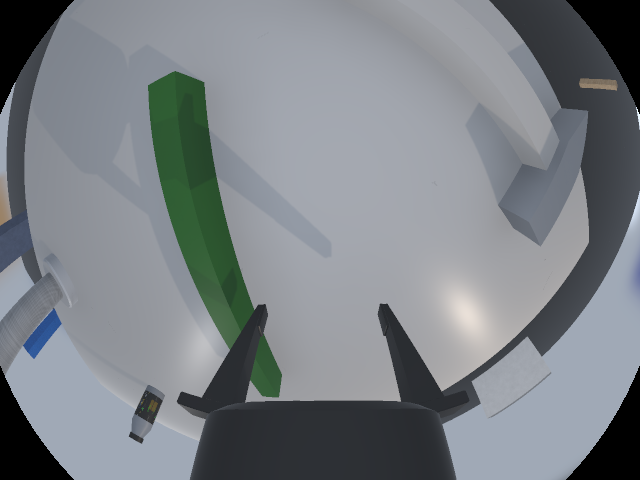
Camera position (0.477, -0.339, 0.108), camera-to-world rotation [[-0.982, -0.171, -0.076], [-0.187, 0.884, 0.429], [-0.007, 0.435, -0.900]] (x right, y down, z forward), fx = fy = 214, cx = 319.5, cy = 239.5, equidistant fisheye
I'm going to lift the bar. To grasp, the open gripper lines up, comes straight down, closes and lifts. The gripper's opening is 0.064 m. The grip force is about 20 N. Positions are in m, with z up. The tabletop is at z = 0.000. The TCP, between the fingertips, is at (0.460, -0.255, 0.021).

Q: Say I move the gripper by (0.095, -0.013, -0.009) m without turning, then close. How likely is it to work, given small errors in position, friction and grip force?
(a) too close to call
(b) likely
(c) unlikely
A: c

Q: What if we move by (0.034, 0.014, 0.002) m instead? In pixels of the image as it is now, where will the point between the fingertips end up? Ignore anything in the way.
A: (261, 319)

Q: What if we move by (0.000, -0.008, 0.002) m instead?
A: (325, 302)
